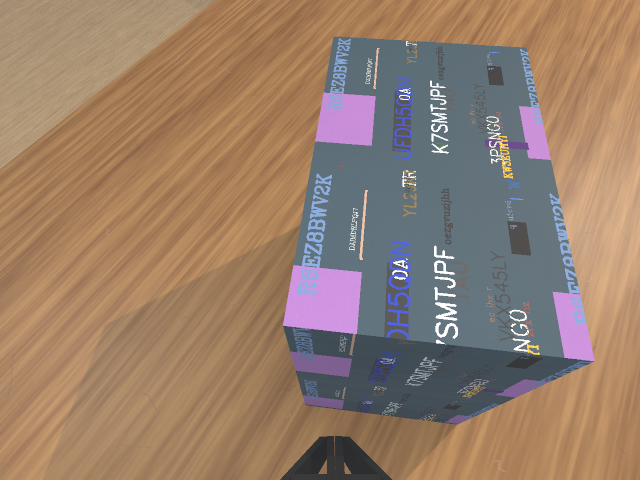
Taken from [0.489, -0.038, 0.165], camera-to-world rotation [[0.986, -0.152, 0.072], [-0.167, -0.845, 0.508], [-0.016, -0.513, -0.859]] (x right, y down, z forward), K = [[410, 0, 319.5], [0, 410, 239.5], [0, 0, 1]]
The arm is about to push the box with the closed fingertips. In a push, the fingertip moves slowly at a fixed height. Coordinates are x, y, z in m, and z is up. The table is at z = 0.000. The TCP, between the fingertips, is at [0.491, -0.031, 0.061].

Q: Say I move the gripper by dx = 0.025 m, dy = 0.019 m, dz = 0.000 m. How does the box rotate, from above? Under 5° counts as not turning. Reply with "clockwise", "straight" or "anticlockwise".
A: anticlockwise

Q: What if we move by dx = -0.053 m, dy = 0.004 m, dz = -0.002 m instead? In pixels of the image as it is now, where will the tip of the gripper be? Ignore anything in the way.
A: [101, 473]

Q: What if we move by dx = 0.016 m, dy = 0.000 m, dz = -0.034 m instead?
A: [386, 445]

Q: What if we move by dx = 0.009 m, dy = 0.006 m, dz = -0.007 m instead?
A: [365, 416]

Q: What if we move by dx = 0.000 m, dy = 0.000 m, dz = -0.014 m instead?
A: [333, 451]

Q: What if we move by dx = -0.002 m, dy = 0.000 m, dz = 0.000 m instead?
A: [327, 448]

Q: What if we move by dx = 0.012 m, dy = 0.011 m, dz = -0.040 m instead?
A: [362, 412]

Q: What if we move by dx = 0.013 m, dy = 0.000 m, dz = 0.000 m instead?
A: [389, 436]
